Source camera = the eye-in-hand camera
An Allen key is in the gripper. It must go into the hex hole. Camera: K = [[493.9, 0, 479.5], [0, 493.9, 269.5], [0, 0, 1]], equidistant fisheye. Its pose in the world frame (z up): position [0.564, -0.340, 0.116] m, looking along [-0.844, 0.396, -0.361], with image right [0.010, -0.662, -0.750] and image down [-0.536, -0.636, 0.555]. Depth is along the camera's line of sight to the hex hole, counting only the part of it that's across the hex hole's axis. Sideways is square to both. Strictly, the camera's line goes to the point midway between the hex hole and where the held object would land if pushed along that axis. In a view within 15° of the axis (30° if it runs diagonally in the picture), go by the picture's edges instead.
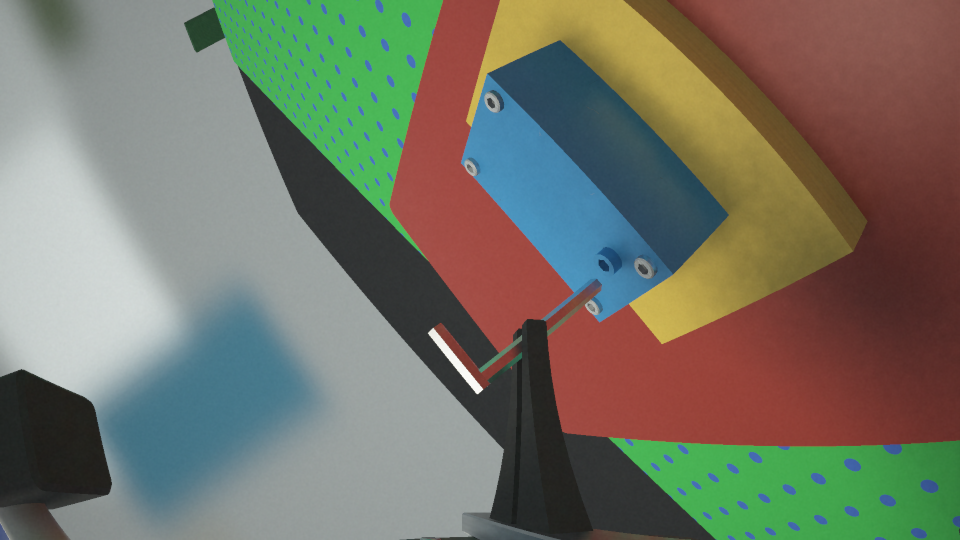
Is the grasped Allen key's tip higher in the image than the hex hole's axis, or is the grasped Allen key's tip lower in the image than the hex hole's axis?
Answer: Lower
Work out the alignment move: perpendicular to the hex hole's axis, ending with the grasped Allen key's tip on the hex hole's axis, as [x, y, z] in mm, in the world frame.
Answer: [-1.1, 2.8, 0.0]
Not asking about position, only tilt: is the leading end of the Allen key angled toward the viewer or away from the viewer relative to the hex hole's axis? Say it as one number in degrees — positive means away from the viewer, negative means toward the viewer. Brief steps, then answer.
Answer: If it were straight, the Allen key would be seen about 59° from end-on
It's seen about 50° from end-on
Its tail end leans 59 - 50 = 9° toward the viewer, so its leading end points away from the viewer
Answer: 9
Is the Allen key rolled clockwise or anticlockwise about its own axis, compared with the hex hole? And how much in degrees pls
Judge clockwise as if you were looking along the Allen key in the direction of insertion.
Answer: Can't tell exactly from this view: probably between 15 deg clockwise and 14 deg anticlockwise. A closer look or another angle would help.
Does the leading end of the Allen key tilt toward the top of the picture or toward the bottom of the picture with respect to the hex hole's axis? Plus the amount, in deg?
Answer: 1 deg down
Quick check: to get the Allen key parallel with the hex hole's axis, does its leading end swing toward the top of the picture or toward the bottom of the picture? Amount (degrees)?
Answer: 1 deg up
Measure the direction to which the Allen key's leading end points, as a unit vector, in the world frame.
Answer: [-0.16, 0.03, -0.99]
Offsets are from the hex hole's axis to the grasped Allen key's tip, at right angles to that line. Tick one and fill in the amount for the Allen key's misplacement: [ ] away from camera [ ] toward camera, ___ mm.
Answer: Toward camera, 1.7 mm
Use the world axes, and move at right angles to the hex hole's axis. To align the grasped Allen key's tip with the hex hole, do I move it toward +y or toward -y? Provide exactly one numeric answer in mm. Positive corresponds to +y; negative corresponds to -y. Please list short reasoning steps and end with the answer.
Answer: Move toward the bottom of the picture ≈ -2.4 mm, along [-0.26, -0.97, 0.00]
Move away from the viewer ≈ 1.7 mm, along [-0.97, 0.26, 0.00]
y: -2.4 × -0.97 + 1.7 × 0.26 = 2.8 mm
Answer: 2.8
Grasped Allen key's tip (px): (596, 284)
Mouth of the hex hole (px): (603, 265)
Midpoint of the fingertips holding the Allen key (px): (528, 326)
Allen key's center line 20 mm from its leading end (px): (545, 327)
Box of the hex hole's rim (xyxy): [598, 259, 609, 271]
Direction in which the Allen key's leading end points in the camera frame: [0.72, -0.48, 0.51]
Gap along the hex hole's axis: 6.3 mm
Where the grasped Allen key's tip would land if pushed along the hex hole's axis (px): (612, 270)
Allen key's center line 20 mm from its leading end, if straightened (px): (540, 332)
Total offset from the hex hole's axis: 3.0 mm
